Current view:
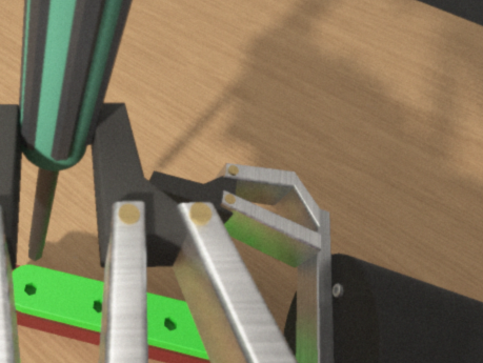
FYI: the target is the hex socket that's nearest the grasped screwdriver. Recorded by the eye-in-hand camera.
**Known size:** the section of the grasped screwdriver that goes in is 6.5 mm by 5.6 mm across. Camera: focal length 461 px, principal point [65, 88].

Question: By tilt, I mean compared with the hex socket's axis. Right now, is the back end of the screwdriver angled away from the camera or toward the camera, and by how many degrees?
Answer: Toward the camera, 3 degrees

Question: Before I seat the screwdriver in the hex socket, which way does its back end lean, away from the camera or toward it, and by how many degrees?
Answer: Toward the camera, by 3 degrees.

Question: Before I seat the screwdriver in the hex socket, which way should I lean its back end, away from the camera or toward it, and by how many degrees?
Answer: Away from the camera, by 3 degrees.

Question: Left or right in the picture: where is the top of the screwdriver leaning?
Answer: Right

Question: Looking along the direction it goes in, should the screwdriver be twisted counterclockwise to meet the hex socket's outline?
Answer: No.

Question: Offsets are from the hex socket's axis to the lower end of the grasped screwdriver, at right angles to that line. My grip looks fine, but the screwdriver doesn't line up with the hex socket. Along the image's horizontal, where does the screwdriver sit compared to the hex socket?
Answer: To the right of it.

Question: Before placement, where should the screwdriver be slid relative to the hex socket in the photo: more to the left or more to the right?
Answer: It should be slid more to the left.

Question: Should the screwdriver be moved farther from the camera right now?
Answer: Yes
